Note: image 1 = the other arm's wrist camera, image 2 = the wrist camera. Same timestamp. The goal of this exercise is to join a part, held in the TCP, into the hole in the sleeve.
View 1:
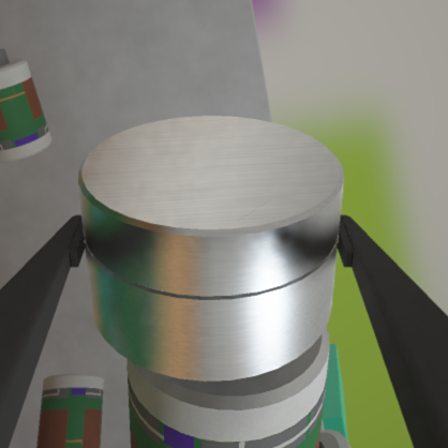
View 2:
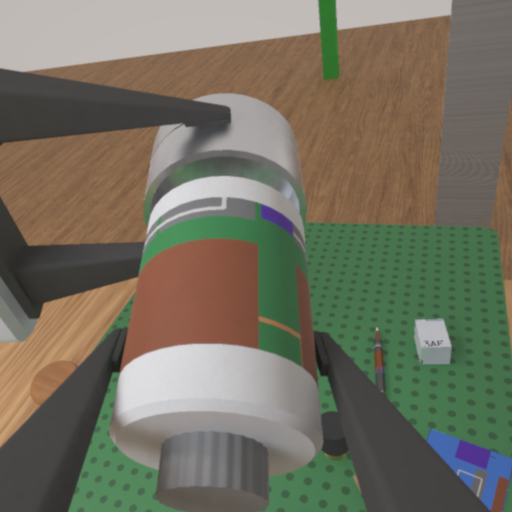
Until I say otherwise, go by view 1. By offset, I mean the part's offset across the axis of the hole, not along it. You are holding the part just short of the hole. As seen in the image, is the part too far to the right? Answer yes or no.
Yes
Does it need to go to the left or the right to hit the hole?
left
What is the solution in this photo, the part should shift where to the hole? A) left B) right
A
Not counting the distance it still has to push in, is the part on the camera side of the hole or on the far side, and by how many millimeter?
On the far side, 0.9 mm.
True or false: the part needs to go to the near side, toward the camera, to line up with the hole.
True
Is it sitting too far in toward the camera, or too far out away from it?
Too far out away from it
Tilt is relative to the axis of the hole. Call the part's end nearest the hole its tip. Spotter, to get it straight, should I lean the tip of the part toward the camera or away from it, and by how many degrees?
Toward the camera, 2.0°
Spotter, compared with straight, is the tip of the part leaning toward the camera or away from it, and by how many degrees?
Away from the camera, 2.0°
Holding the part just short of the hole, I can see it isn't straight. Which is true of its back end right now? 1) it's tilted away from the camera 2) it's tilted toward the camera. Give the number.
2
